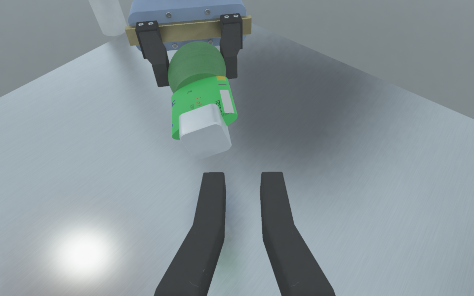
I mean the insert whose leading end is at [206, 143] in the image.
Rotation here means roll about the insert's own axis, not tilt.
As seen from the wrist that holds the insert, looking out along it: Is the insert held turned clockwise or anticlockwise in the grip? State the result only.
clockwise
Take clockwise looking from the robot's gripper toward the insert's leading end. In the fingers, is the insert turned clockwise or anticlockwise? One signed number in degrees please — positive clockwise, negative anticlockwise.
16
